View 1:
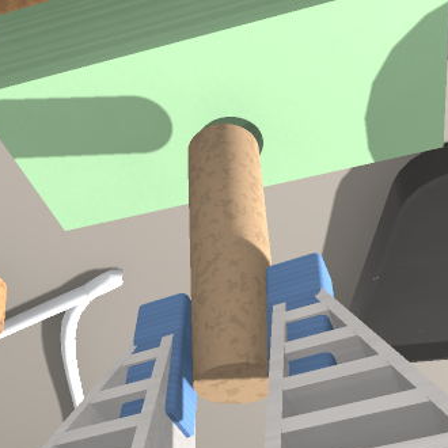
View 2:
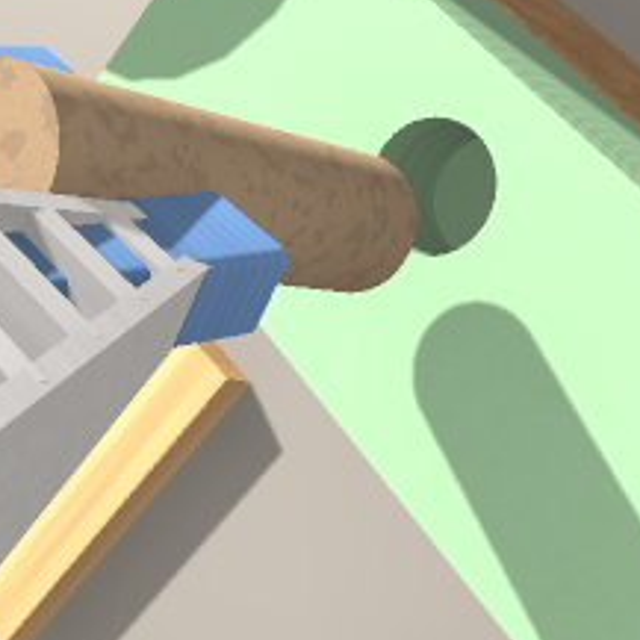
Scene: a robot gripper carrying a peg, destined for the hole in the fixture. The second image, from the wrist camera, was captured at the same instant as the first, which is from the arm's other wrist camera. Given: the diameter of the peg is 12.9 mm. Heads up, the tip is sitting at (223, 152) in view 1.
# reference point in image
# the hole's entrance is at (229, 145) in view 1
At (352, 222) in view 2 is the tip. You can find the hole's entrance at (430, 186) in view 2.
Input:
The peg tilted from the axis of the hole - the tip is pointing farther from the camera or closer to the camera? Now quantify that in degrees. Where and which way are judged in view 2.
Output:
farther, 1°
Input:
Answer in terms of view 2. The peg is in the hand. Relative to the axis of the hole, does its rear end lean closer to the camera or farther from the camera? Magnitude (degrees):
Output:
closer, 1°
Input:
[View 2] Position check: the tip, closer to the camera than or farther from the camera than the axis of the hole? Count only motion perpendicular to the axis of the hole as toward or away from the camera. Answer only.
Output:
farther
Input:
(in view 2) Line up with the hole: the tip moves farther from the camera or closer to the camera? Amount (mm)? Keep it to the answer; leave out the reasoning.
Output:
closer, 2.6 mm
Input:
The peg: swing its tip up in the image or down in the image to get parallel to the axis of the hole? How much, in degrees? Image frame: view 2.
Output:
up, 1°
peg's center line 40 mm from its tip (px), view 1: (236, 342)
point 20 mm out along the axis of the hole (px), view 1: (235, 220)
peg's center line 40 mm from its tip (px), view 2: (58, 165)
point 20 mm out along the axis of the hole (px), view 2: (311, 162)
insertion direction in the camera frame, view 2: [0.70, 0.10, 0.71]
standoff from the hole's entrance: 8.0 mm
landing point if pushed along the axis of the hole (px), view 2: (397, 229)
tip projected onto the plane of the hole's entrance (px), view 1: (221, 123)
